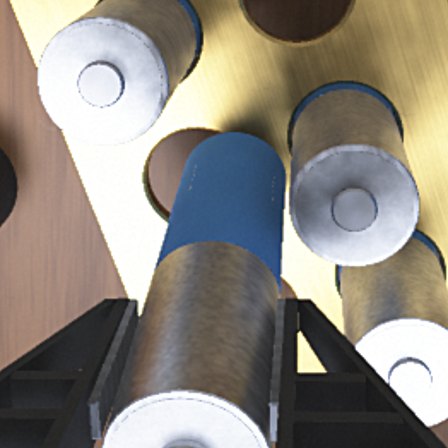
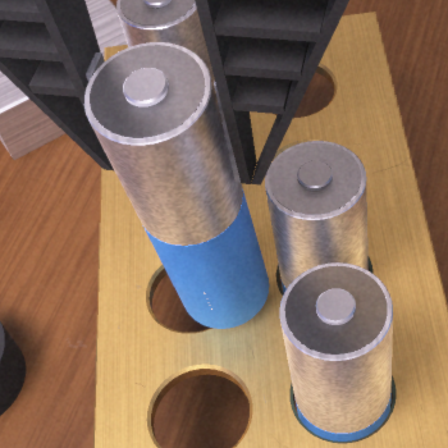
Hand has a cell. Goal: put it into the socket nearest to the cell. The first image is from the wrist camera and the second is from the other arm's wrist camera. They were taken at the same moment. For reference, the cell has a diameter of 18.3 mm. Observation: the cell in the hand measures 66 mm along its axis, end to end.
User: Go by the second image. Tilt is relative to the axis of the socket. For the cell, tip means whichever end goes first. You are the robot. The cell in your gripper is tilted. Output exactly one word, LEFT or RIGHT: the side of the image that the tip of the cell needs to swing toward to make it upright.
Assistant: LEFT

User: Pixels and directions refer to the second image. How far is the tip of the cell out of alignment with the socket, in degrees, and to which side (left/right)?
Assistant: 3.0 degrees, right

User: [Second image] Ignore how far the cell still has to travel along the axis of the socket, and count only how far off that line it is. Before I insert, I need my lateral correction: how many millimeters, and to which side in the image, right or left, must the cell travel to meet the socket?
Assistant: 6 mm, left

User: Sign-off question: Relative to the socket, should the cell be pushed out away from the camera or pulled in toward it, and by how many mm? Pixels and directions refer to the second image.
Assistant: Out away from the camera, 2 mm

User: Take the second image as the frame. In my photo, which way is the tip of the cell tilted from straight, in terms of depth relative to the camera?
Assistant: Away from the camera
